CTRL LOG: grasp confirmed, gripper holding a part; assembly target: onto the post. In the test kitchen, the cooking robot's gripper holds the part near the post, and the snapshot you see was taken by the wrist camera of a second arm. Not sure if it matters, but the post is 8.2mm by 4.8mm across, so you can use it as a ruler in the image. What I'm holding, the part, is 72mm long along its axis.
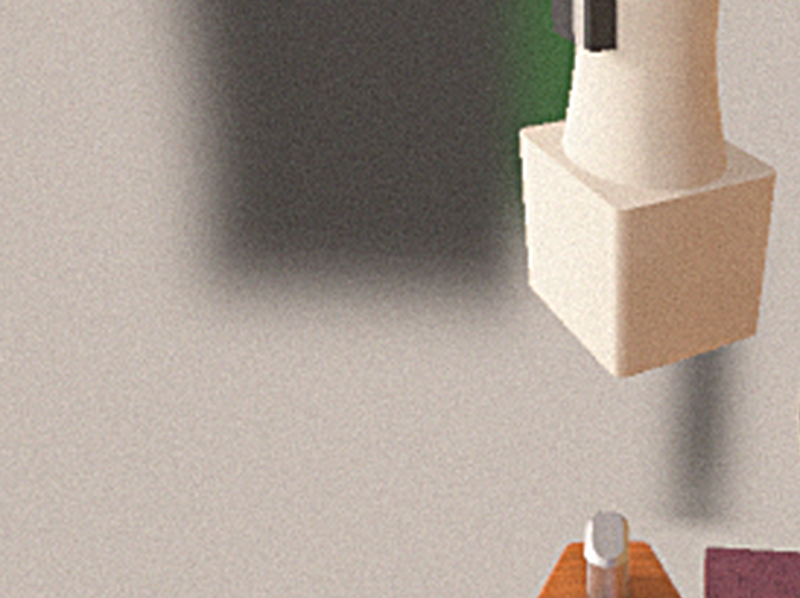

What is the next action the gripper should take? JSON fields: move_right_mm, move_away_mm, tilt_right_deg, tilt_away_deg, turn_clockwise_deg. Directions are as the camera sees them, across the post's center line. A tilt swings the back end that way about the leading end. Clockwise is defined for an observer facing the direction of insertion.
{"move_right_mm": -3.2, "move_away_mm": -3.3, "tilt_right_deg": -1, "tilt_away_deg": -1, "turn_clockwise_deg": 28}
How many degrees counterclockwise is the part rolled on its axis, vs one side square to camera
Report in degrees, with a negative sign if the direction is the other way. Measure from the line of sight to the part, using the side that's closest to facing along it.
31
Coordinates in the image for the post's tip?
[607, 534]
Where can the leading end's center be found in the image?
[639, 309]
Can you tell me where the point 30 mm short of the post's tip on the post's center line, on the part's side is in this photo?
[603, 302]
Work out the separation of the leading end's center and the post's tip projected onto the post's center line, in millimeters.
27.1 mm
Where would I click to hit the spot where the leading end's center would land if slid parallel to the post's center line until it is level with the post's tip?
[636, 512]
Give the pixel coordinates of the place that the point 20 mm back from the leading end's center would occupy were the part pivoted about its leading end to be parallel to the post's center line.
[642, 93]
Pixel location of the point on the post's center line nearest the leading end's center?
[604, 329]
